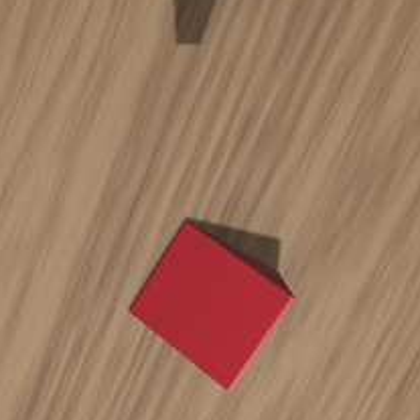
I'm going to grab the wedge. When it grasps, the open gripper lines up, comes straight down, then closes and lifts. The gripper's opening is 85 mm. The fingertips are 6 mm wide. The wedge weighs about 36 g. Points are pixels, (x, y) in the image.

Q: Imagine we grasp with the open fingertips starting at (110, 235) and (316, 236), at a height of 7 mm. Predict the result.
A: It slips out of the fingers as they lift.
